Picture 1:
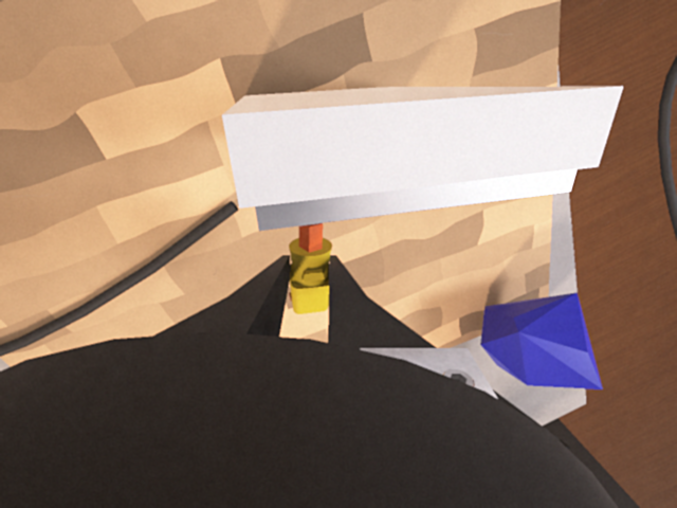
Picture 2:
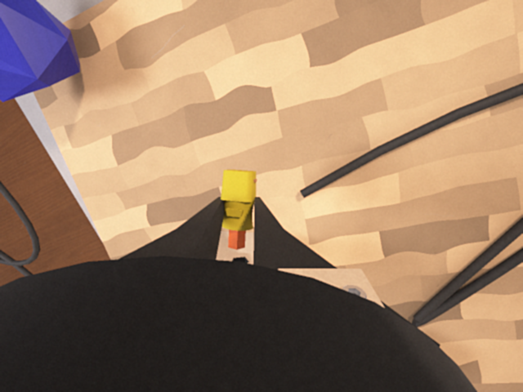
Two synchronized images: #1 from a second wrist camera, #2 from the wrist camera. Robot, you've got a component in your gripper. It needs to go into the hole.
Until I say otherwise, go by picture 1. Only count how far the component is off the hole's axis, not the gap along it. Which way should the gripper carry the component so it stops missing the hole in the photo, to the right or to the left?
It should carry it to the left.
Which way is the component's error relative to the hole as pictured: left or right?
Right
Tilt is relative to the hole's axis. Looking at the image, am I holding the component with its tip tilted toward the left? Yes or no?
No
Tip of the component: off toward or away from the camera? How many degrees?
Toward, 9°
